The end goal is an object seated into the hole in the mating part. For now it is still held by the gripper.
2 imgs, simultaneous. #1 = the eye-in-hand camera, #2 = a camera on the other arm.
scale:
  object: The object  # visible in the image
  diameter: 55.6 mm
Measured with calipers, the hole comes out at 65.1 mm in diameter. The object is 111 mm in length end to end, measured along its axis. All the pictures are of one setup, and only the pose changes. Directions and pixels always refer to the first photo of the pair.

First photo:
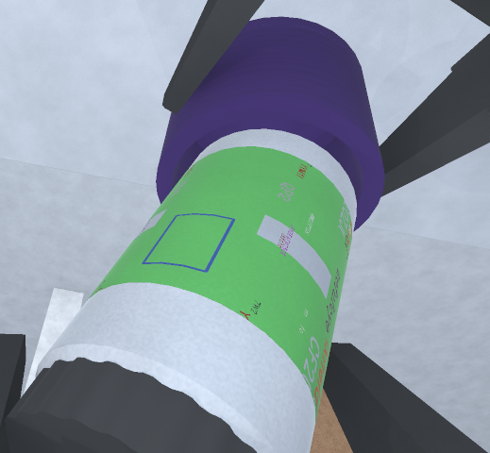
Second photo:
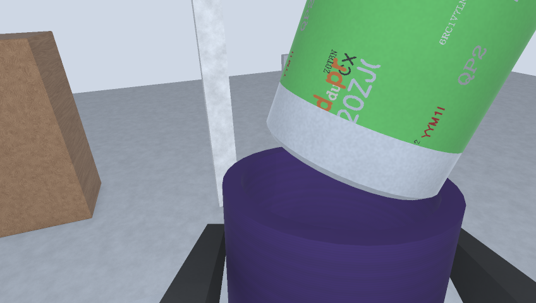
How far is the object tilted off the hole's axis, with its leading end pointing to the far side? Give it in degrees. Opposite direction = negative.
13.5
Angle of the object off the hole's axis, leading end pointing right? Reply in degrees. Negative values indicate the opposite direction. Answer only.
12.4
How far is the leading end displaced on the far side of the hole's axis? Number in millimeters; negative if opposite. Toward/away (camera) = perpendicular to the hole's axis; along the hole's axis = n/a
-5.1
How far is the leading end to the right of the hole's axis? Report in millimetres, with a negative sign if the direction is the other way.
1.4
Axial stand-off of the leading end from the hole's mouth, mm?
10.5 mm

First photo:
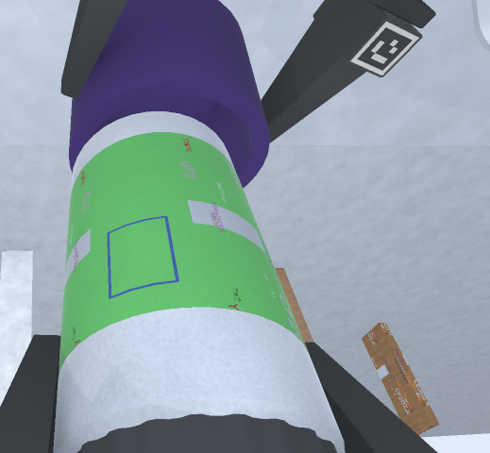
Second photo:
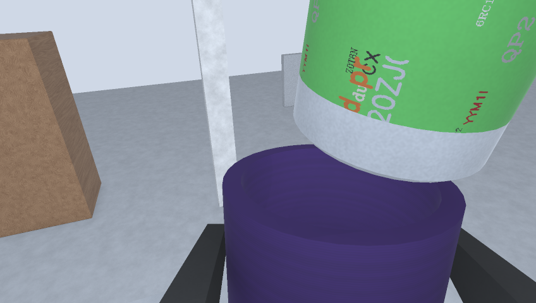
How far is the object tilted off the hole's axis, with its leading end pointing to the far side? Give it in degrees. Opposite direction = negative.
14.9
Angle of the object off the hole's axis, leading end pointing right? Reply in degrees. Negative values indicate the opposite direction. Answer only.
-3.2
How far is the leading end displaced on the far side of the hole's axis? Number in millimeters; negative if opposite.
-11.5
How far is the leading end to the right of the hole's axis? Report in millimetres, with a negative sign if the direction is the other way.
-6.7
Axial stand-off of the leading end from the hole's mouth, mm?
18.7 mm

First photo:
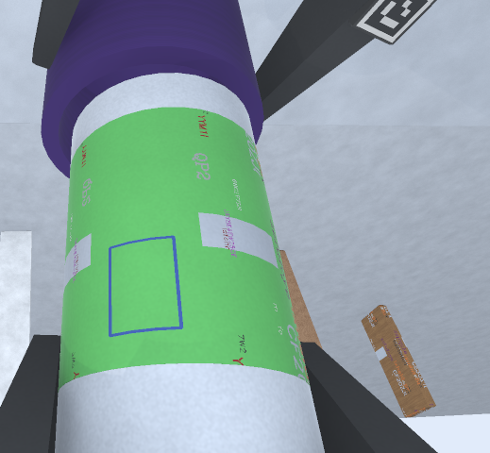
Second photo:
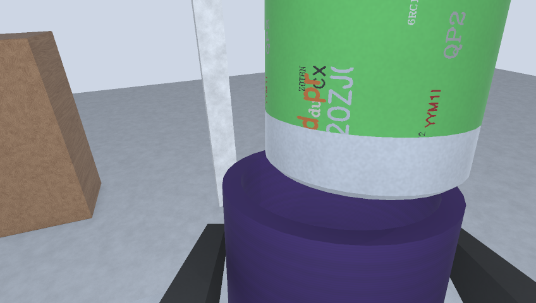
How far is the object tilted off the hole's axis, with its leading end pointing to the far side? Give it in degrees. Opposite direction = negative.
0.7
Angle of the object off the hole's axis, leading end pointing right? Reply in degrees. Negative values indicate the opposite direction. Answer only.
-0.4
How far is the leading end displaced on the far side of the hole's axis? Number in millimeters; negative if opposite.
-12.3
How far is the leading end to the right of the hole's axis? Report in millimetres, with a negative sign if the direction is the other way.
3.1
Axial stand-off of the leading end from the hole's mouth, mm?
11.6 mm

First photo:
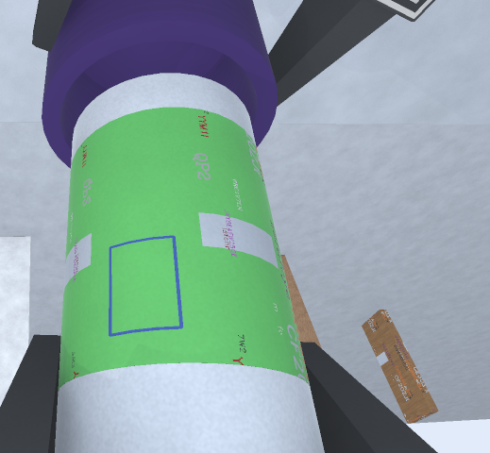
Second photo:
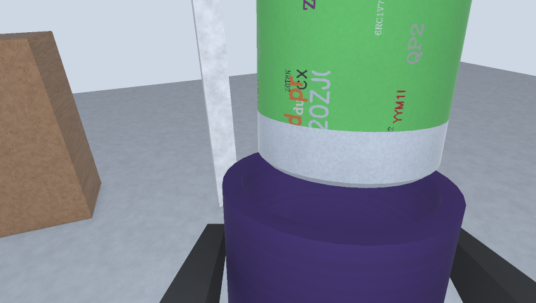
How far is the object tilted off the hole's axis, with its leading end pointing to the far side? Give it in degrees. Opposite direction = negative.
0.1
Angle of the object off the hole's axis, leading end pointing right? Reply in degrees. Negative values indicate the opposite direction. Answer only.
0.1
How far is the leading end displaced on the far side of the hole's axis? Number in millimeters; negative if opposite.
-3.3
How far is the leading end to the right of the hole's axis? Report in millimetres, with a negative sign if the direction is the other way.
0.6
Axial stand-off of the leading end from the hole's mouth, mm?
9.8 mm

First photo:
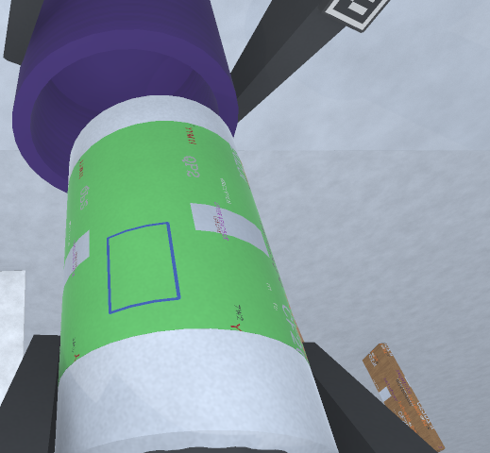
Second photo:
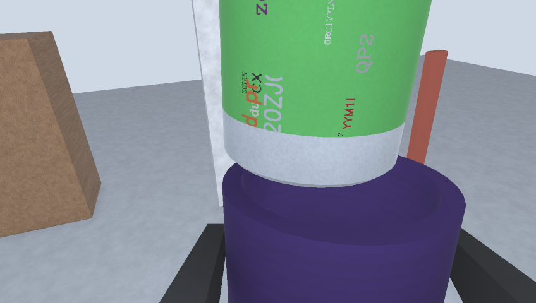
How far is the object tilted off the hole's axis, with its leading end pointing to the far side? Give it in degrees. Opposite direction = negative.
5.5
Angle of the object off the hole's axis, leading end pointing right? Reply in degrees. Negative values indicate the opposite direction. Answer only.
-1.3
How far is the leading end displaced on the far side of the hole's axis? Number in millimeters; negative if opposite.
5.1
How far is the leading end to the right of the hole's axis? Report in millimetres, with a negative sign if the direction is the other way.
8.5
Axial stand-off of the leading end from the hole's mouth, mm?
10.7 mm
